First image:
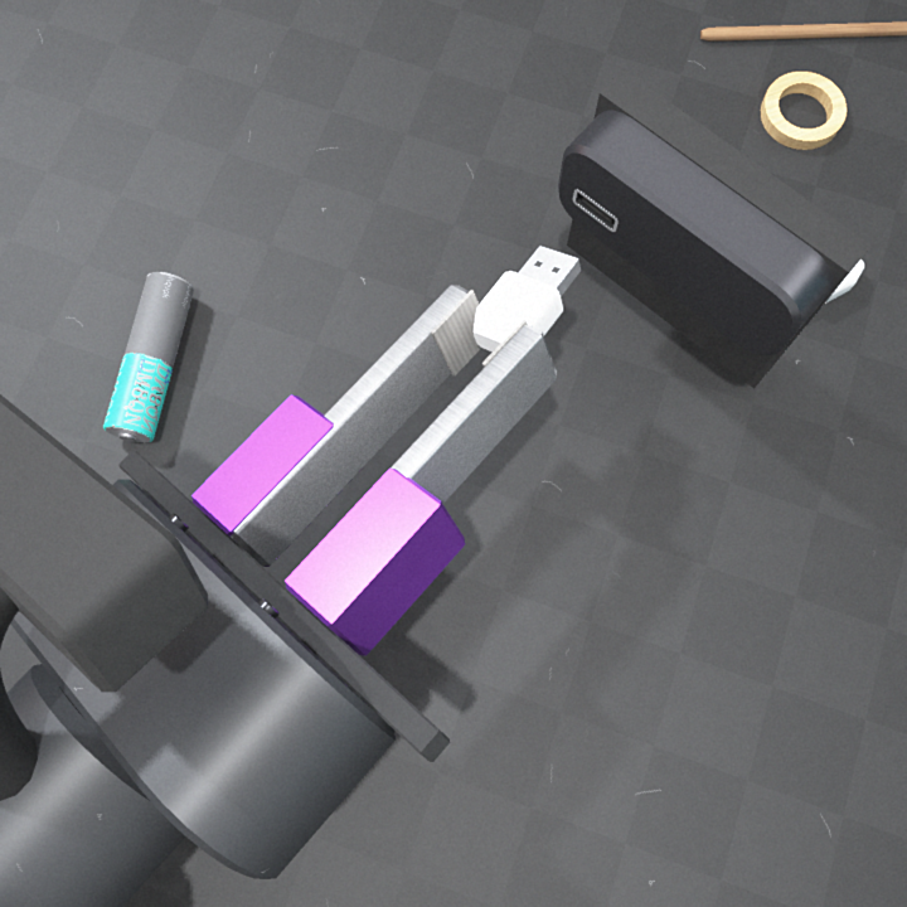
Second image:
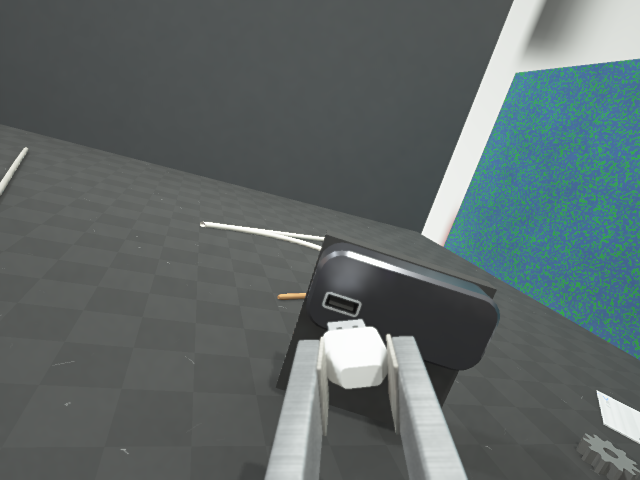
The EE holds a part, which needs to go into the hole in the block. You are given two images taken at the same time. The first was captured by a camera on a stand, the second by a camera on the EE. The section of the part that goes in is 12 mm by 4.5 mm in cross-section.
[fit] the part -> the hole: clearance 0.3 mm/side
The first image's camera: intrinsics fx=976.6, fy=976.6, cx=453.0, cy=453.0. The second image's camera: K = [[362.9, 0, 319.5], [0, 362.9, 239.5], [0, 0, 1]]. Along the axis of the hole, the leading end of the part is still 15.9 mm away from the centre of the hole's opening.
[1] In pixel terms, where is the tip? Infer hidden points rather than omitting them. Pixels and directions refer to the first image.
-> [560, 257]

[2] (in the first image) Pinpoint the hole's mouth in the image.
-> [595, 210]

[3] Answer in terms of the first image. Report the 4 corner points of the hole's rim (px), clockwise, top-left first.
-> [577, 191], [615, 219], [612, 230], [575, 201]

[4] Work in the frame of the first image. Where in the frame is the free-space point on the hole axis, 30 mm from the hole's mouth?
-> [520, 289]

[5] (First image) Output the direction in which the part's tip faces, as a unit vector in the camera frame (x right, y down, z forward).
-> [0.58, -0.75, 0.32]

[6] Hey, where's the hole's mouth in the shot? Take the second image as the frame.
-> [341, 304]

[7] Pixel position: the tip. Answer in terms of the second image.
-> [345, 326]

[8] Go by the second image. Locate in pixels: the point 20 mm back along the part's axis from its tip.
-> [354, 355]

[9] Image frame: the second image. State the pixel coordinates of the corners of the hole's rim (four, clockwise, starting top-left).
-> [328, 293], [359, 303], [355, 315], [324, 305]

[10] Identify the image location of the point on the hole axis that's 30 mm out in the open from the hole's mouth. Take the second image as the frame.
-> [341, 344]

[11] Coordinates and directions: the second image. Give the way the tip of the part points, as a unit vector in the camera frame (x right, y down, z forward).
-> [-0.06, -0.17, 0.98]

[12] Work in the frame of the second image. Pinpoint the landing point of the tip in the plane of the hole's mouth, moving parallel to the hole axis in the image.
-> [345, 307]

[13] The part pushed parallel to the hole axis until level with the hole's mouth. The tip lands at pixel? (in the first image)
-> [599, 216]

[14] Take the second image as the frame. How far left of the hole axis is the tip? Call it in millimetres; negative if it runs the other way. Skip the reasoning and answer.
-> -1

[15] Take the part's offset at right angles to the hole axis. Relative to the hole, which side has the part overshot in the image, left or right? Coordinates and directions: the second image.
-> Right

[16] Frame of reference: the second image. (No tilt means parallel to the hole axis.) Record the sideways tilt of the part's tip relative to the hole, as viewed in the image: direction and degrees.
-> Left, 7°

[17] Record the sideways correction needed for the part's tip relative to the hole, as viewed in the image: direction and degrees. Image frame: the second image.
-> Right, 7°

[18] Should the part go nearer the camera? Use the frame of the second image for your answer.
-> Yes

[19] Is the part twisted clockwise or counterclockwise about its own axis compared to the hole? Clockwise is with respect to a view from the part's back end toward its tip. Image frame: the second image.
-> counterclockwise

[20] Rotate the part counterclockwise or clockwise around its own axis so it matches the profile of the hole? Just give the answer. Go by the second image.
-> clockwise

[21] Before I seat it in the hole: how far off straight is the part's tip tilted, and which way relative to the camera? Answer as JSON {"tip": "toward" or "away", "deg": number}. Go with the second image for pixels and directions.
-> {"tip": "away", "deg": 3}
